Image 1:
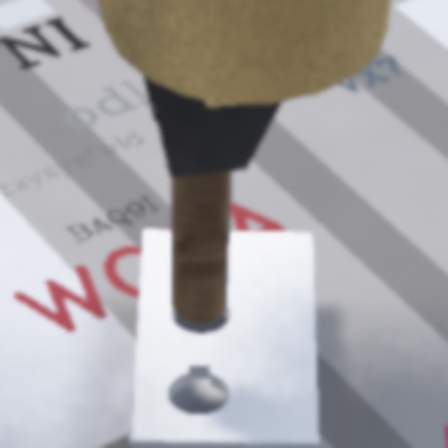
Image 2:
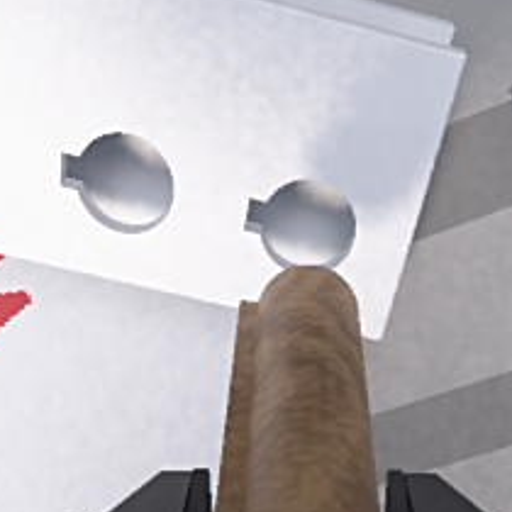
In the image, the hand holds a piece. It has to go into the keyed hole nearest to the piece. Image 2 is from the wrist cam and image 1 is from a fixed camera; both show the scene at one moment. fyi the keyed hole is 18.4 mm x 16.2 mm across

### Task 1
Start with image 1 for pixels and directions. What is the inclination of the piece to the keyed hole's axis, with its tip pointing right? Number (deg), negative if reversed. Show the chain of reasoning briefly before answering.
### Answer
Tip at [199, 303]
30 mm back along its center line: [201, 211]
If it were straight, that would be at [200, 208]
The difference has a component of 1.1 px right
At about 4.23 px/mm, that's 1.1 / 4.23 = 0.3 mm
Its tail end leans asin(0.3 / 30) = 1° that way, so its tip points left
=> -1

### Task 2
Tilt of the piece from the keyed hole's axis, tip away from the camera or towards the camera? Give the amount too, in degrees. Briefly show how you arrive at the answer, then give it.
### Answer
Tip at [199, 303]
30 mm back along its center line: [201, 211]
If it were straight, that would be at [200, 208]
The difference has a component of 3.1 px towards the camera
At about 2.7 px/mm, that's 3.1 / 2.7 = 1.1 mm
Its tail end leans asin(1.1 / 30) = 2° that way, so its tip points away from the camera
=> 2° away

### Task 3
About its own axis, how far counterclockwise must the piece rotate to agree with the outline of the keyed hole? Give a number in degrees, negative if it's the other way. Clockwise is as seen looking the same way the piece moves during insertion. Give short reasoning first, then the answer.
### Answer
Across its tip, its midline runs from [171, 306] to [227, 299]
Matched to the keyed hole, that would run from [170, 302] to [227, 303]
So it's rolled about 12° counterclockwise
=> -12

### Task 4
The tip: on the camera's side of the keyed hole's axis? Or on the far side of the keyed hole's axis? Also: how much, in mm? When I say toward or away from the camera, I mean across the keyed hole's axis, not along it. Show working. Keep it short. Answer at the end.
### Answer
Image 1: tip at [199, 303], keyed hole at [198, 393]
Image 2: tip at [307, 313], keyed hole at [307, 229]
Let g be the gap along the axis, d the offset away from image 1's camera, and s the offset to the right in image 1
s ≈ 0.0 mm
In image 1 it looks 22.1 mm out along the axis: 0.72 g + 0.7 d = 22.1
In image 2 it looks 1.2 mm across the axis (right is positive): -0.99 d + 0.11 s = 1.2
Solving: g = 31.9 mm, d = -1.2 mm
=> 1.2 mm to the camera's side
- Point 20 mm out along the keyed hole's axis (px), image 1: [199, 335]
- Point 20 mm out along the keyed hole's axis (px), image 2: [302, 277]
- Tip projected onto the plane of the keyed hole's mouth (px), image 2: [314, 230]
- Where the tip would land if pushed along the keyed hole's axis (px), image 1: [198, 396]
